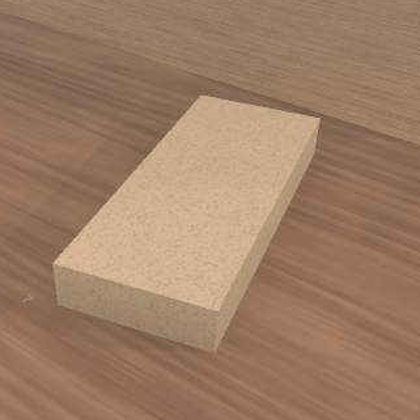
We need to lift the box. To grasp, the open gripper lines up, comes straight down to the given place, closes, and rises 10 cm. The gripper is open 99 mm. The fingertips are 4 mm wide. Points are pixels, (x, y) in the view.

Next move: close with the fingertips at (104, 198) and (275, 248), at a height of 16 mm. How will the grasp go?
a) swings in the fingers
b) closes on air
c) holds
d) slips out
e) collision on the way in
c
